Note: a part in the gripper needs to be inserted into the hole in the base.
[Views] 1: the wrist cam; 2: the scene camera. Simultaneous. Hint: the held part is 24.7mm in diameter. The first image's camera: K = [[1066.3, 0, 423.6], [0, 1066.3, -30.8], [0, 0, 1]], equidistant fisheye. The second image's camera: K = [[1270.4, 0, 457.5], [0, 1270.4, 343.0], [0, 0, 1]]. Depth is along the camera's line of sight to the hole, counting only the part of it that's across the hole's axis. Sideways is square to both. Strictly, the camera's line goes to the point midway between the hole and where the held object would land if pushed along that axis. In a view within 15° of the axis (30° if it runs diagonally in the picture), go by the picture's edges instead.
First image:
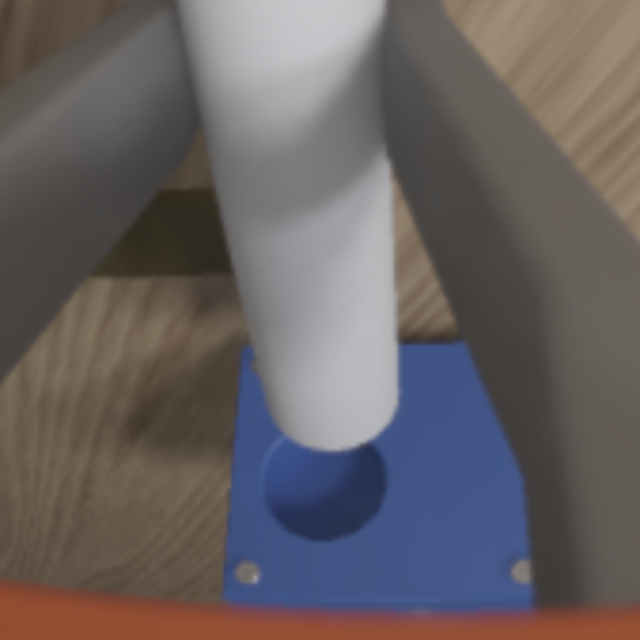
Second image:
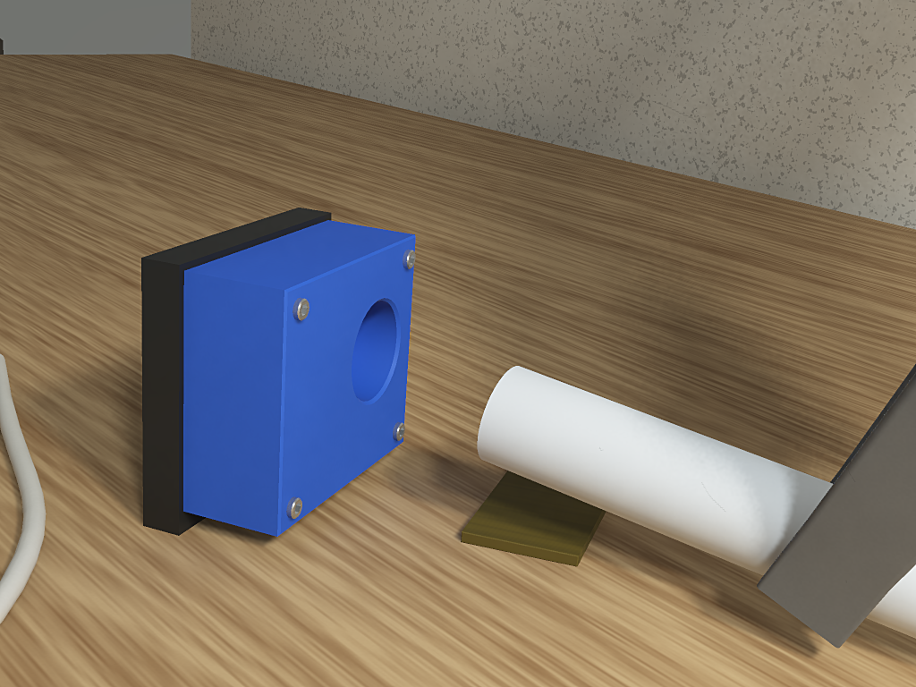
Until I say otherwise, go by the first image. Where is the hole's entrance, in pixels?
x=323, y=479
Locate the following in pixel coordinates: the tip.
x=332, y=391
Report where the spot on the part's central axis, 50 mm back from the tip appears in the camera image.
x=310, y=233
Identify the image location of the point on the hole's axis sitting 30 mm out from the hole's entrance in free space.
x=297, y=437
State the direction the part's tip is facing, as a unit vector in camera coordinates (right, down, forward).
[0.00, 0.78, 0.63]
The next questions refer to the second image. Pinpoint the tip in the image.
x=502, y=413
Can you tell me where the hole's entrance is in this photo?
x=377, y=351
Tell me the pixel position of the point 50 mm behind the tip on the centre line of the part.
x=693, y=488
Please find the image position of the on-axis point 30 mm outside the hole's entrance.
x=484, y=373
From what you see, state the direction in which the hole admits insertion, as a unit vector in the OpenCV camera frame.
[-0.92, -0.18, 0.35]
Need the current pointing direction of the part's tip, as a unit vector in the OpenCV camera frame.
[-0.87, -0.32, 0.38]
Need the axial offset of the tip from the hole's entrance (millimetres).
38 mm
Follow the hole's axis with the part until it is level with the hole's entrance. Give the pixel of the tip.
x=362, y=383
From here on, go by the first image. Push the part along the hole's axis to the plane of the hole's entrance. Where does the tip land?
x=359, y=452
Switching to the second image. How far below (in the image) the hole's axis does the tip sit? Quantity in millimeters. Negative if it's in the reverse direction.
9
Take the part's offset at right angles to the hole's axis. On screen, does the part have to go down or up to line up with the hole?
Up
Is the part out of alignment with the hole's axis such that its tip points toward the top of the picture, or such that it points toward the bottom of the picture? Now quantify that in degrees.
Up, 9 deg
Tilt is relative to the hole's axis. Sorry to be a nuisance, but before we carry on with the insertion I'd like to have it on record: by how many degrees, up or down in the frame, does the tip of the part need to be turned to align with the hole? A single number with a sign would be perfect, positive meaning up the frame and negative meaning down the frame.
-9°
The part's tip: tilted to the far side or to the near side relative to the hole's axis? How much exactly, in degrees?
Far side, 2 deg
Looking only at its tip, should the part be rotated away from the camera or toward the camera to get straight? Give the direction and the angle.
Toward the camera, 2°
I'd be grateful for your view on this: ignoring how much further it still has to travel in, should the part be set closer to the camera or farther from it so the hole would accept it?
farther
